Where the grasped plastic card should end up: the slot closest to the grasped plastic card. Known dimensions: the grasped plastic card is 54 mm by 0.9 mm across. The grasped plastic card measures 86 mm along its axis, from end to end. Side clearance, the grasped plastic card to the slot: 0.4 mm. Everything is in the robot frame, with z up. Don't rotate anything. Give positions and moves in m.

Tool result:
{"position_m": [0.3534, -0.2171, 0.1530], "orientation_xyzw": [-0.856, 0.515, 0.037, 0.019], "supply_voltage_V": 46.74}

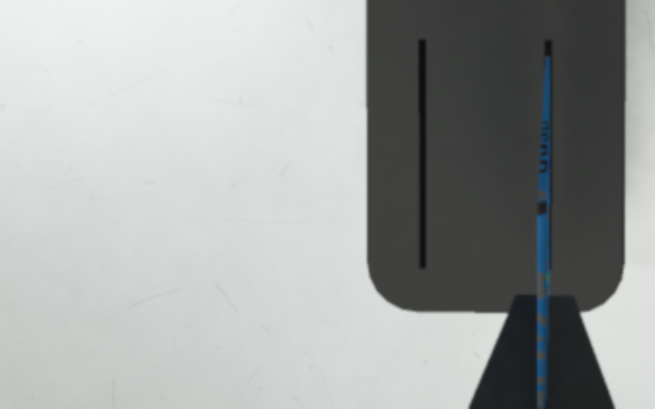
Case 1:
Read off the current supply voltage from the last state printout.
46.74 V
